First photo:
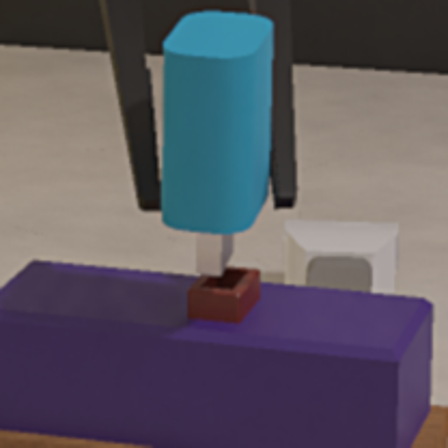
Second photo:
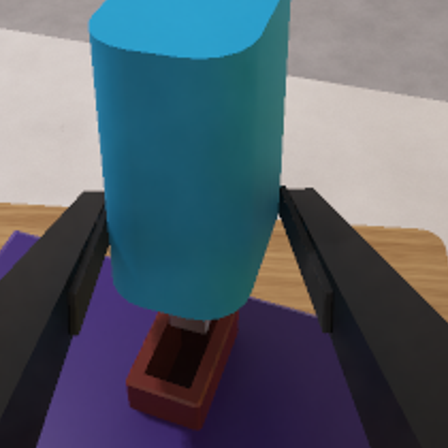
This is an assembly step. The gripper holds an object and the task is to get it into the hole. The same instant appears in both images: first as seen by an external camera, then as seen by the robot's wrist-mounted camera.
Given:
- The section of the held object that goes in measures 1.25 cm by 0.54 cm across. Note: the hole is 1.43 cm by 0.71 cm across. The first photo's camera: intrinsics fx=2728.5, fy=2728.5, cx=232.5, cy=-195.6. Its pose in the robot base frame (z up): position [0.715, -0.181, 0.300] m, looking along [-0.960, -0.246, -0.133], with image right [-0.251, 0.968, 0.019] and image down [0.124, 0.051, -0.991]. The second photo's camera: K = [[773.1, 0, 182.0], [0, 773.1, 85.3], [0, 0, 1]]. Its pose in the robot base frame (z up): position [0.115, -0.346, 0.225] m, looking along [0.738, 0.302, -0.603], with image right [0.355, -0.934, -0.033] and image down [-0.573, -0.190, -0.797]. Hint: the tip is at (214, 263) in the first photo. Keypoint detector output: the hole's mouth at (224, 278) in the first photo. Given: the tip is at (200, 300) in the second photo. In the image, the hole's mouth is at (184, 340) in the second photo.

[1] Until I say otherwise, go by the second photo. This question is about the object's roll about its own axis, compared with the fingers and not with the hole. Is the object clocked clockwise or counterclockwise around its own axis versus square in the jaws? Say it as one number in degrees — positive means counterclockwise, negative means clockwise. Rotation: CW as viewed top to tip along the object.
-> -18
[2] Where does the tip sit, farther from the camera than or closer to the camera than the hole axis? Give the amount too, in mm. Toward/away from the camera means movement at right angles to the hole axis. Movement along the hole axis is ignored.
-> 4 mm farther
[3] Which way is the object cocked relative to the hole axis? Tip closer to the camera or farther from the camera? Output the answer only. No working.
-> Closer
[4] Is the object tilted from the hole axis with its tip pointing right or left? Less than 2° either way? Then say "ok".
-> ok
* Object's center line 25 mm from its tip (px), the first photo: (216, 150)
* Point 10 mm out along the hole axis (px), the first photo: (225, 232)
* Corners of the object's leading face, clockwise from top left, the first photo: (208, 252), (232, 254), (220, 276), (196, 273)
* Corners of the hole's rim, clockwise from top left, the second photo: (179, 297), (222, 309), (190, 389), (143, 373)
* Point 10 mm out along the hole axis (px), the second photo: (182, 298)
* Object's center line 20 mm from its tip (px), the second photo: (199, 196)
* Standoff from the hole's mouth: 4 mm
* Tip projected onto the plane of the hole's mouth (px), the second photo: (201, 318)
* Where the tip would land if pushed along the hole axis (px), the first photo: (214, 284)
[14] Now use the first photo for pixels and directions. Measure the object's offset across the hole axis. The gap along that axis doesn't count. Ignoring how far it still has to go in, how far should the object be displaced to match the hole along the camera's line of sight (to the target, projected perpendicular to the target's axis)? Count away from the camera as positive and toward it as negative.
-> +4 mm
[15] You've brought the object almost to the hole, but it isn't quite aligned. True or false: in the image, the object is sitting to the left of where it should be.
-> True
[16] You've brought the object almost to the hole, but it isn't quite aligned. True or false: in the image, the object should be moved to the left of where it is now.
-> False
